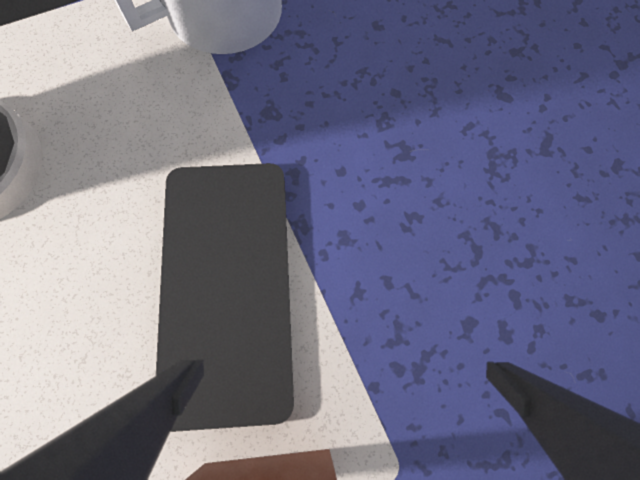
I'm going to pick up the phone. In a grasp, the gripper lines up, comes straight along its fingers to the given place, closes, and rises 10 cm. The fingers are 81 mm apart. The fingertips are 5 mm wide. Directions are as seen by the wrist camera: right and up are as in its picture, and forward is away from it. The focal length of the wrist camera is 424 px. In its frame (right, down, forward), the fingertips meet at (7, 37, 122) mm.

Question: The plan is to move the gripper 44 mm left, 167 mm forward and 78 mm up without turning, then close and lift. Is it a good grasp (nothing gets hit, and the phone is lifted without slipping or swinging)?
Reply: No.
